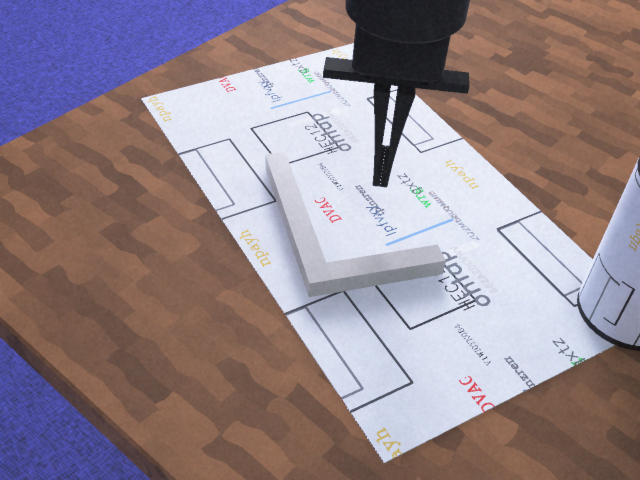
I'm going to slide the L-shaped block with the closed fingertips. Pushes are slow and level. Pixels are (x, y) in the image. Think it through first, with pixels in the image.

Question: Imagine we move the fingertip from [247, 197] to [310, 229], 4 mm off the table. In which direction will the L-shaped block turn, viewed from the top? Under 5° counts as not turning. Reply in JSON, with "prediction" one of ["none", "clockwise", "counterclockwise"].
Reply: Center of mass: [328, 236]
Looking along the push, its line passes 1 mm left of the center of mass.
The fingertip meets that side 48° from head-on, so it slides along it, and the force ends up left of the center of mass.
That turns it clockwise.
Answer: {"prediction": "clockwise"}
